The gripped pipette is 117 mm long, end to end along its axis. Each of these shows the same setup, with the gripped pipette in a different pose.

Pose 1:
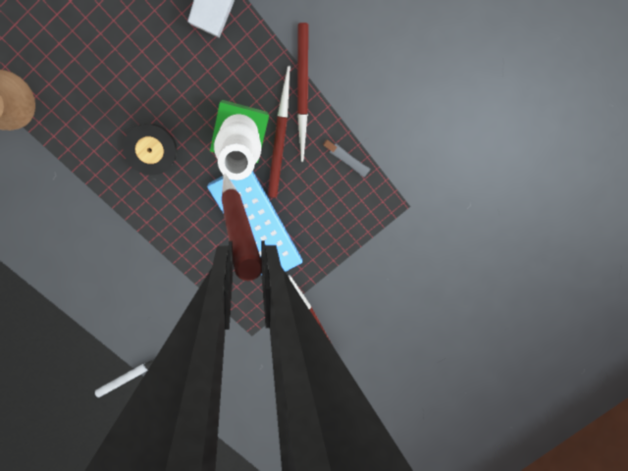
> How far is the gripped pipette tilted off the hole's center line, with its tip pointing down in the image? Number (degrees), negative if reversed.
-2
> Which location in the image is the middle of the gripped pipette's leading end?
[225, 174]

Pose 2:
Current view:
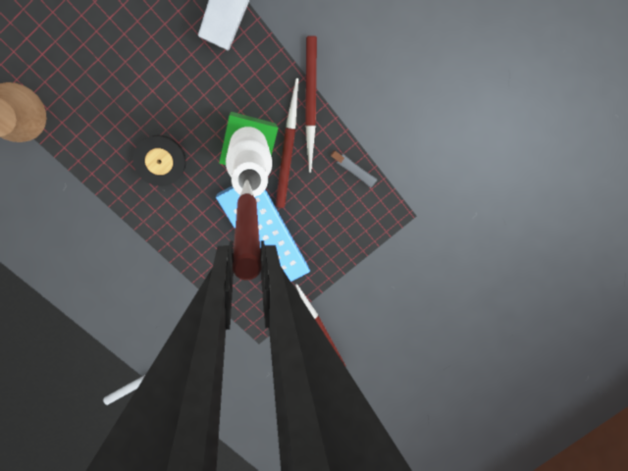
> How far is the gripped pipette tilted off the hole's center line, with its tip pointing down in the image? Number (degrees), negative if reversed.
0
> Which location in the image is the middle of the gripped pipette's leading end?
[247, 181]

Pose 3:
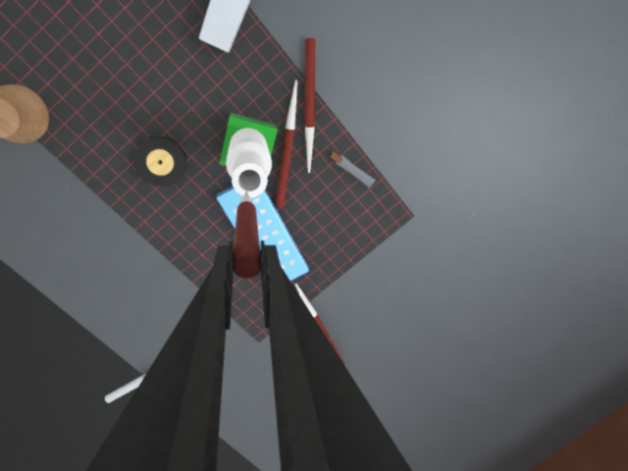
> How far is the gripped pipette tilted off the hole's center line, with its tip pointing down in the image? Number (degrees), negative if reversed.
3
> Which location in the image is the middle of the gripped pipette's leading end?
[246, 192]

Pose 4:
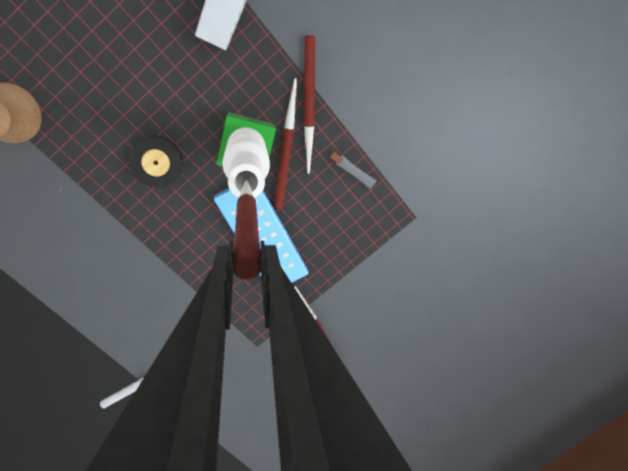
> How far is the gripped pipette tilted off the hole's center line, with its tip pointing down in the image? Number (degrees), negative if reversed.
0
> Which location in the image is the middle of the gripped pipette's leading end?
[246, 182]

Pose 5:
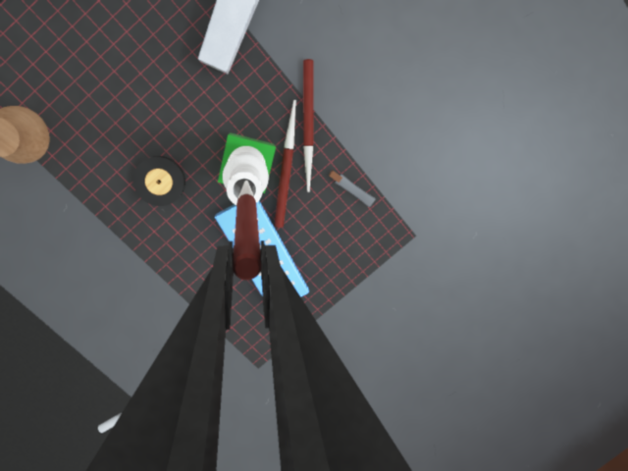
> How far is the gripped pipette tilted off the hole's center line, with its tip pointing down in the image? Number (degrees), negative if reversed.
-5
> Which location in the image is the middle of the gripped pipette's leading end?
[246, 182]

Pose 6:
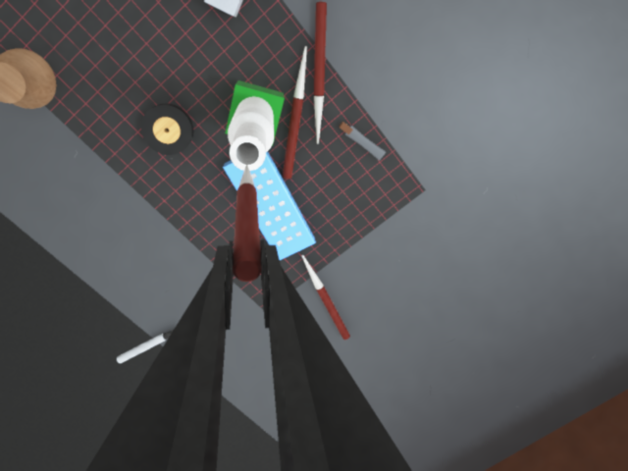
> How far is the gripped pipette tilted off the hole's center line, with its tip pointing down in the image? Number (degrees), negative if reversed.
0
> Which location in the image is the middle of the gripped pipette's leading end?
[246, 166]

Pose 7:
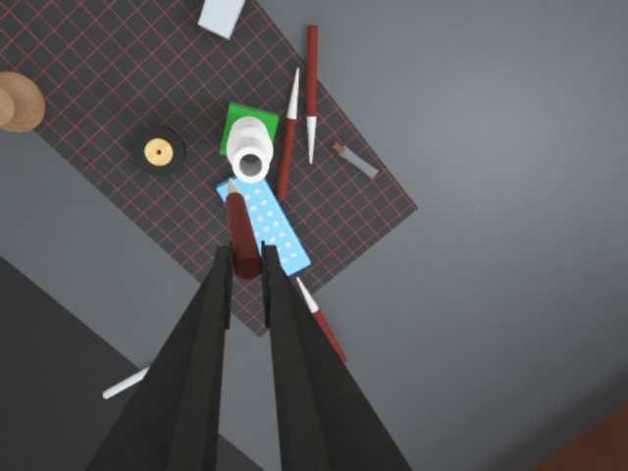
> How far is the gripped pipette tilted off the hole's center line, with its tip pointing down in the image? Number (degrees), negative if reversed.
-1
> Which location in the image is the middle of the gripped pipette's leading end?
[230, 179]
